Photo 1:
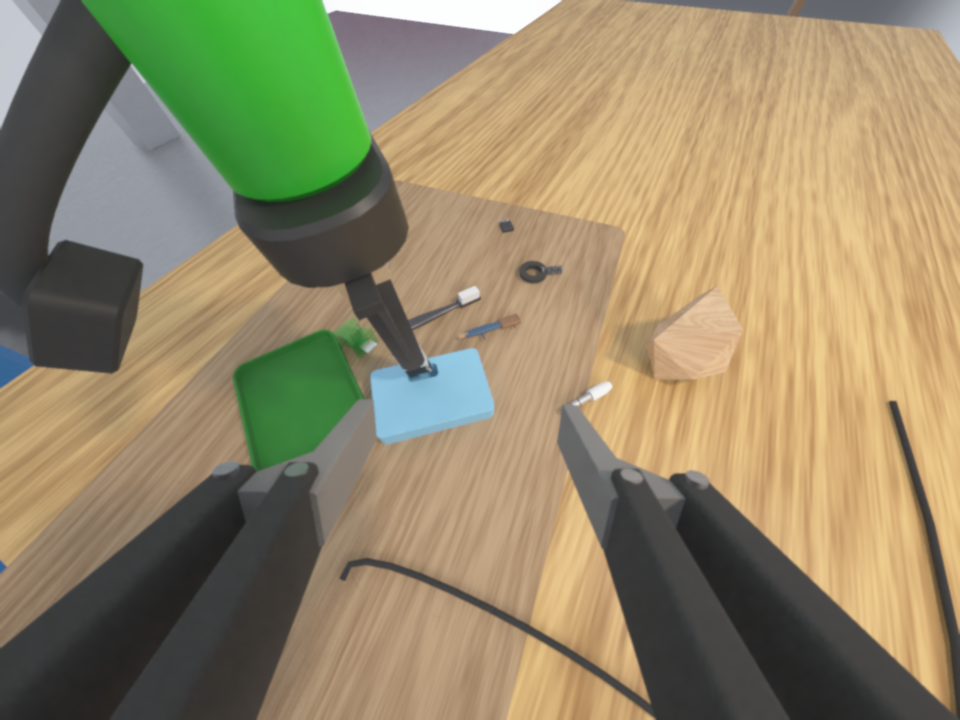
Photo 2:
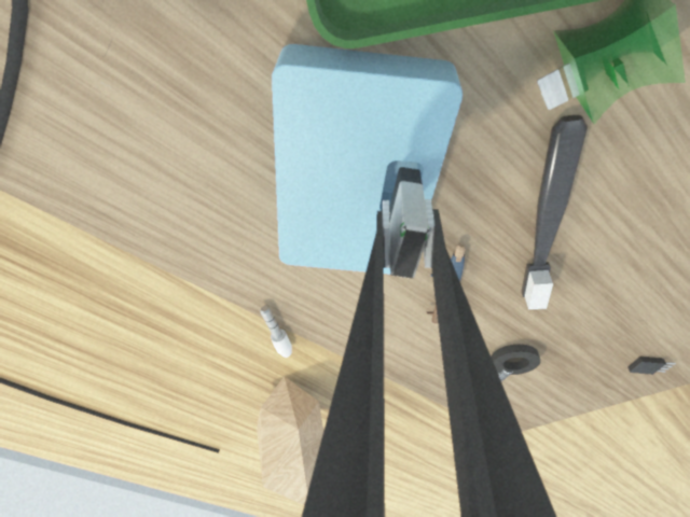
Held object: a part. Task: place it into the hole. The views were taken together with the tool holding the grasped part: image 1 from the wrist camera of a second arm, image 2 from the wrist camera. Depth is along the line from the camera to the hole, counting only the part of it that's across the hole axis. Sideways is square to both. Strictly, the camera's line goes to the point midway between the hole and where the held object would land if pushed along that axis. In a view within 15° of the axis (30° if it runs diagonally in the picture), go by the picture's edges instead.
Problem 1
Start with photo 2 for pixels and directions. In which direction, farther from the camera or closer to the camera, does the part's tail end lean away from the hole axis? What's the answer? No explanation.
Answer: Closer
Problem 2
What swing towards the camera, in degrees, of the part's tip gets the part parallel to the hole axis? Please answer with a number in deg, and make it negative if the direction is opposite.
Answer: 8
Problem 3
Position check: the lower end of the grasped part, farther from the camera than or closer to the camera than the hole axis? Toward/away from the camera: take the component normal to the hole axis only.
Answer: Closer
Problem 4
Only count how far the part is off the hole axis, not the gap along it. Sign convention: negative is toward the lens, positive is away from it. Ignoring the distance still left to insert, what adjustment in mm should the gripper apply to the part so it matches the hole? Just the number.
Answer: 1
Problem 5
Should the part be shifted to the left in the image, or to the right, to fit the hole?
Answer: It should be shifted to the left.
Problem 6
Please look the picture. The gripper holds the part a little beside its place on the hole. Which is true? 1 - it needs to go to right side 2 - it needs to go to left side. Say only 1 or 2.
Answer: 2
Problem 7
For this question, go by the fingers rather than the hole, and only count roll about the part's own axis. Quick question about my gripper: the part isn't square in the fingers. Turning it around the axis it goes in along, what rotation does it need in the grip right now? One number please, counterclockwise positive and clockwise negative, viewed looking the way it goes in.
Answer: 12°
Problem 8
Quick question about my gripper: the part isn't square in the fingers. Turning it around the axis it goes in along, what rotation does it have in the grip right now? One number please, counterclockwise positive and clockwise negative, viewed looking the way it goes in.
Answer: -12°
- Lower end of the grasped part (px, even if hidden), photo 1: x=419, y=370
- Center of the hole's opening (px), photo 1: x=422, y=372
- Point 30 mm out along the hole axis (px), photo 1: x=416, y=354
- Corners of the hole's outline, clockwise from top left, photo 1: x=406, y=369, x=436, y=362, x=439, y=375, x=408, y=382
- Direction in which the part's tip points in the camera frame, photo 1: [0.15, 0.47, 0.87]
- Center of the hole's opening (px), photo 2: x=400, y=189
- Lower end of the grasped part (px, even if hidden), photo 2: x=403, y=190
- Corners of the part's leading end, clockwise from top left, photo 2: x=400, y=167, x=418, y=170, x=406, y=212, x=390, y=210
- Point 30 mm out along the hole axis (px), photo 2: x=403, y=241
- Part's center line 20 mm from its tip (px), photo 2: x=406, y=219
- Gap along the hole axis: 3 mm
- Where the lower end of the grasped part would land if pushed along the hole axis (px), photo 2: x=403, y=186
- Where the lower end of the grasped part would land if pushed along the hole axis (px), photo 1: x=420, y=372
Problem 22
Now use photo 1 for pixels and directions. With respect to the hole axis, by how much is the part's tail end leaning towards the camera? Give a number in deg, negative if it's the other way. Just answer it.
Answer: 1
